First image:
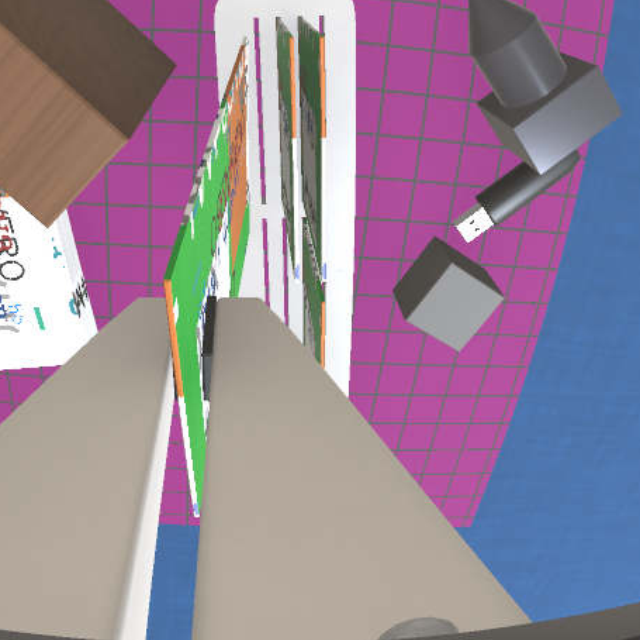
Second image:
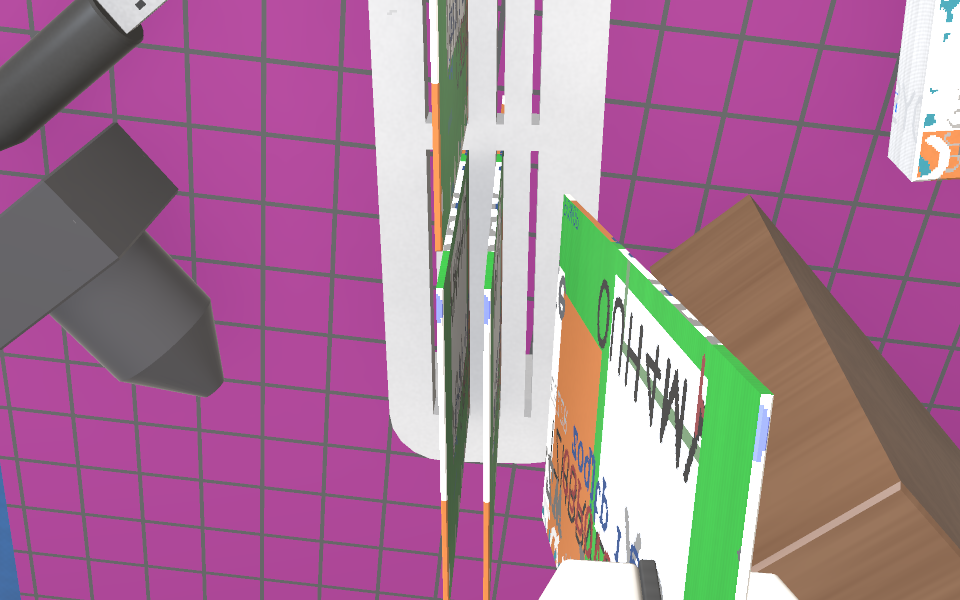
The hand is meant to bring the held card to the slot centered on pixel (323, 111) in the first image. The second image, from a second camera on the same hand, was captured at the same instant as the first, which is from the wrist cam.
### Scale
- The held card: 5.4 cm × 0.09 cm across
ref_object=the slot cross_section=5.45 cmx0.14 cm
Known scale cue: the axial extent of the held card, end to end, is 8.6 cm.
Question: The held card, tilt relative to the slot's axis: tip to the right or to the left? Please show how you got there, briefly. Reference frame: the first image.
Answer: Tip at [247, 140]
50 mm back along its center line: [218, 268]
If it were straight, that would be at [248, 215]
The difference has a component of 31.0 px to the left
At about 5.6 px/mm, that's 31.0 / 5.6 = 5.5 mm
Its back end leans asin(5.5 / 50) = 6° that way, so its tip points to the right
Final answer: right
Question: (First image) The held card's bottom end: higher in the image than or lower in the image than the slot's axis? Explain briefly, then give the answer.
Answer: Tip at [247, 140], slot at [323, 111]
Gap along the axis ≈ 25.2 mm
Pushed straight in, it lands at [246, 117]
Its miss has a component of 6.6 px toward the bottom of the picture
Scale that way ≈ 3.44 px/mm
Offset = 6.6 / 3.44 = 1.9 mm
Final answer: lower
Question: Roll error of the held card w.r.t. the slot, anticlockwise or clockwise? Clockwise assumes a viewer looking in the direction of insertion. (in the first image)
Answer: clockwise
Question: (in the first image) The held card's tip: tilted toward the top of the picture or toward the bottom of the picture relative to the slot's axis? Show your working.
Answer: Tip at [247, 140]
50 mm back along its center line: [218, 268]
If it were straight, that would be at [248, 215]
The difference has a component of 56.1 px toward the bottom of the picture
At about 5.13 px/mm, that's 56.1 / 5.13 = 10.9 mm
Its back end leans asin(10.9 / 50) = 13° that way, so its tip points toward the top of the picture
Final answer: up
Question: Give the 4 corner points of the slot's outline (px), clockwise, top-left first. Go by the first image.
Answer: [319, 19], [324, 19], [326, 198], [321, 198]
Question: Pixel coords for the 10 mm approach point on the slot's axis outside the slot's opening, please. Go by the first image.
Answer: [327, 119]
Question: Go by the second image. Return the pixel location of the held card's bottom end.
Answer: [554, 361]
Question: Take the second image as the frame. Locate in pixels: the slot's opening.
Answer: [433, 291]
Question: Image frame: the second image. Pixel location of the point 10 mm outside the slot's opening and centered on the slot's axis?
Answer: [428, 317]
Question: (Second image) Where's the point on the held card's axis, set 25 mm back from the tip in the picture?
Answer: [582, 421]
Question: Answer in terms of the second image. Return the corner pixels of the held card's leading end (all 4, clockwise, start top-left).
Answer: [562, 202], [568, 202], [547, 507], [542, 507]
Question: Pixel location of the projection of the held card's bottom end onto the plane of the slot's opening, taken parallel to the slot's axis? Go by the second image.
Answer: [552, 289]
